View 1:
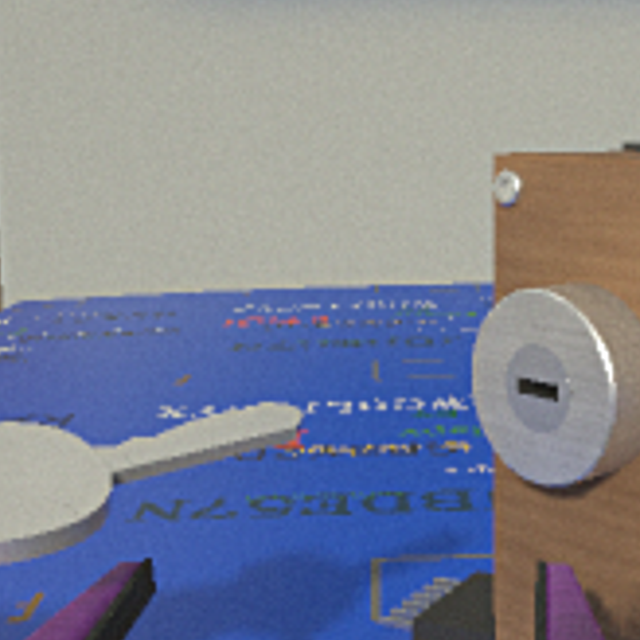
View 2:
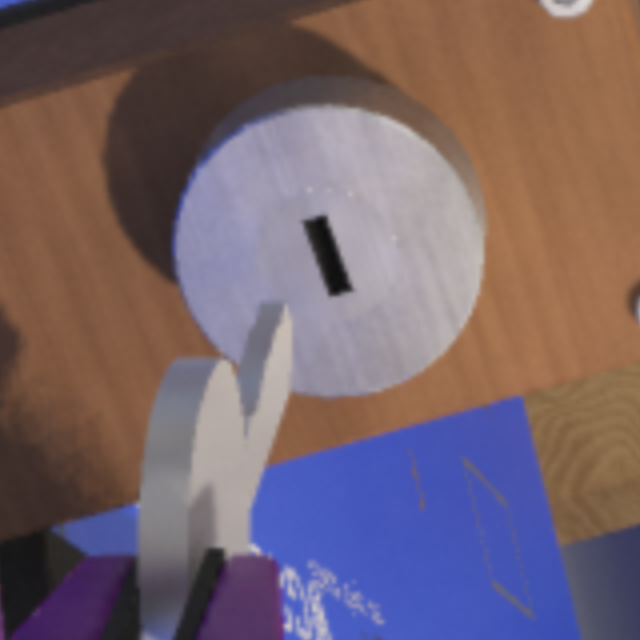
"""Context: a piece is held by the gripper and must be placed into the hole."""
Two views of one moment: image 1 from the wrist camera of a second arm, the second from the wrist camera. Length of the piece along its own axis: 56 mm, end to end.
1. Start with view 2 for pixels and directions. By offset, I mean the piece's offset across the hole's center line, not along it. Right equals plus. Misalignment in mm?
-2.6 mm

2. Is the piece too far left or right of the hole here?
left

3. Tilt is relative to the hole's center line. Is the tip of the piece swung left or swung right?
It's swung right.

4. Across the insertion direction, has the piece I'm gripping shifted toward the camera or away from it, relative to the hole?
It has shifted toward the camera.

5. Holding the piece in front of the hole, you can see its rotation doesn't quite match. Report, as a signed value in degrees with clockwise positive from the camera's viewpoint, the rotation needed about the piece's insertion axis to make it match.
-16.6 degrees
